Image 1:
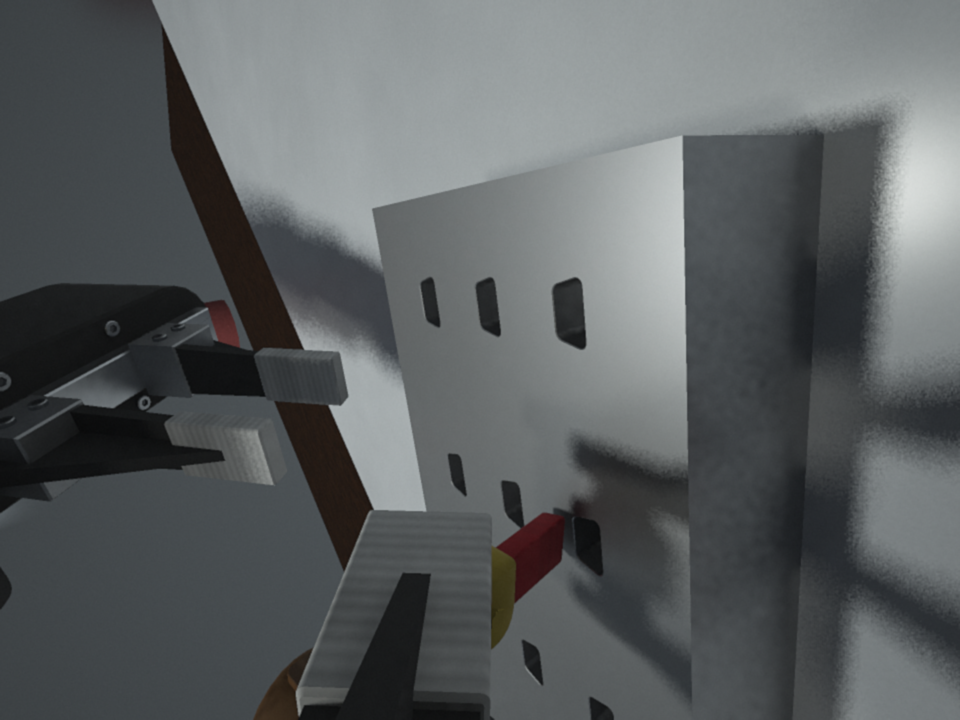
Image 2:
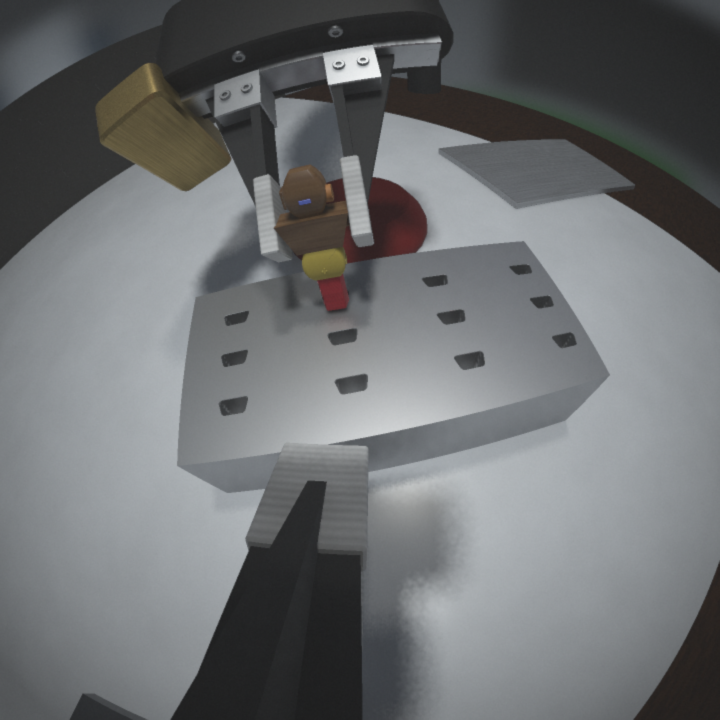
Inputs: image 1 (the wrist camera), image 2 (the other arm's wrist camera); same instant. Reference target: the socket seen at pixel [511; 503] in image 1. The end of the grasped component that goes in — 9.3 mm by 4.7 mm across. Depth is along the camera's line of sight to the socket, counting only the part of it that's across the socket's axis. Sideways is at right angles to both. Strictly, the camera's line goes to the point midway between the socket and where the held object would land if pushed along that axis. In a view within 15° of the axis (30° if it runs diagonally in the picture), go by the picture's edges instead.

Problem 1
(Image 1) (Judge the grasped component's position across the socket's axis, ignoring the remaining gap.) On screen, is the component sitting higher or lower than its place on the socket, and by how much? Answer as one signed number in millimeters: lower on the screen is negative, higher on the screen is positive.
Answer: -8.4 mm
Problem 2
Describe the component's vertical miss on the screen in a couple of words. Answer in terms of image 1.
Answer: Too far down
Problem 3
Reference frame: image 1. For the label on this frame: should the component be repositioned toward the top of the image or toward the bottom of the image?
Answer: Top
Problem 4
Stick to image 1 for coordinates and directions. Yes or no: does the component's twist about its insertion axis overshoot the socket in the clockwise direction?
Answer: Yes
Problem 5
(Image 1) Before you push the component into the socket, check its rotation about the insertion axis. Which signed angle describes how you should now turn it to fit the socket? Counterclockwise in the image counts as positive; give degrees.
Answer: +7°
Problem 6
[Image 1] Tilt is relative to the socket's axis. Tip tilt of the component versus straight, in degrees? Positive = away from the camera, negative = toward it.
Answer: +10°
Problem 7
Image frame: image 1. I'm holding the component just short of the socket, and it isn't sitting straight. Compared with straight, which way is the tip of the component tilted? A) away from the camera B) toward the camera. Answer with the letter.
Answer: A
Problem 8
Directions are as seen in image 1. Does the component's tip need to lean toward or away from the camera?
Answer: It needs to lean toward the camera.
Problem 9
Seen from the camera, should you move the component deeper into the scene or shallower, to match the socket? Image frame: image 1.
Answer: Deeper
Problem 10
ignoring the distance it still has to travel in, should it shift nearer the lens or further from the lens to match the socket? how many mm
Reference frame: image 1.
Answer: further from the lens, 9.8 mm
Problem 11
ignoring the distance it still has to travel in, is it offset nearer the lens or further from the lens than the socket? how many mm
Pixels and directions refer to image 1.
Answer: nearer the lens, 9.8 mm
